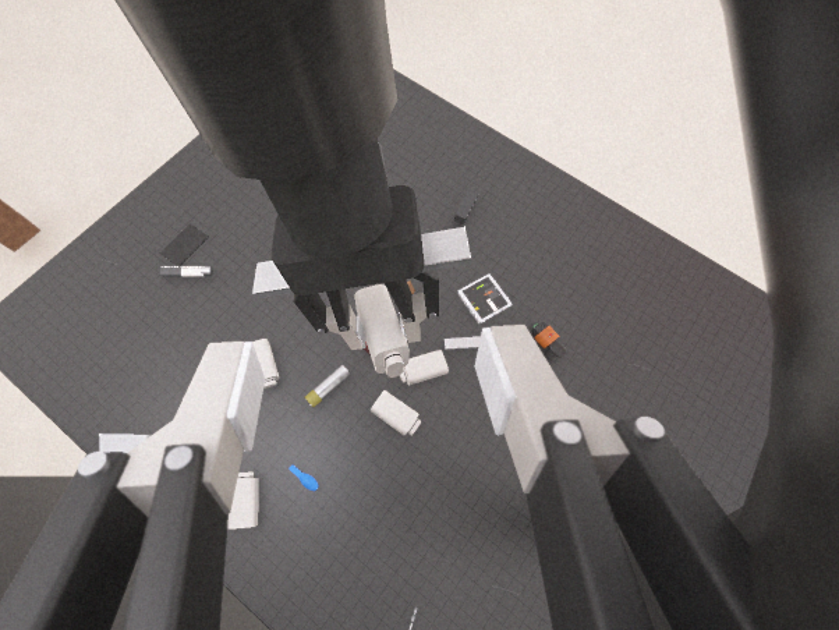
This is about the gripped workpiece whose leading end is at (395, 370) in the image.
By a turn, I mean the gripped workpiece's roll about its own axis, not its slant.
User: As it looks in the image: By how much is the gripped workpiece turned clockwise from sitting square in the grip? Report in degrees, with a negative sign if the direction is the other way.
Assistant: 10
